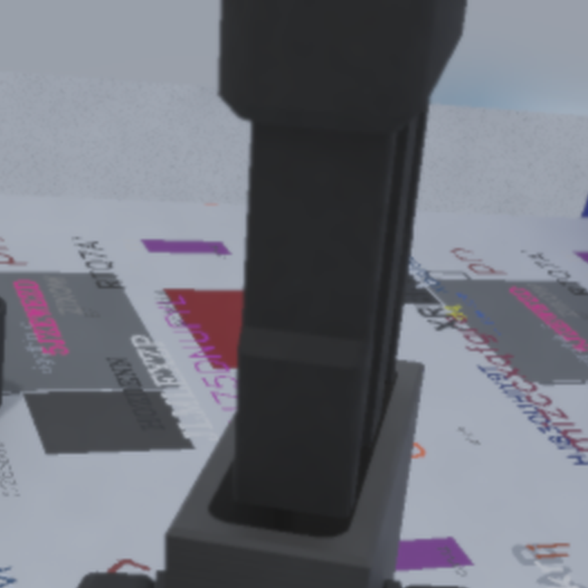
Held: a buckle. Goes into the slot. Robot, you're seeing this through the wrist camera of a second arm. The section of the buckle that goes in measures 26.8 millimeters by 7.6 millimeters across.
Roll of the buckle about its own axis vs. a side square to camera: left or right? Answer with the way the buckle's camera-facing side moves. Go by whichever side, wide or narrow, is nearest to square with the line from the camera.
Left
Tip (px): [322, 429]
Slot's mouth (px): [313, 433]
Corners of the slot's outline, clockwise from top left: [289, 352], [400, 366], [345, 542], [200, 519]
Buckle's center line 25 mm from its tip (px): [358, 45]
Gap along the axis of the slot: 0 mm
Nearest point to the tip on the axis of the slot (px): [313, 431]
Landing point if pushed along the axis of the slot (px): [322, 431]
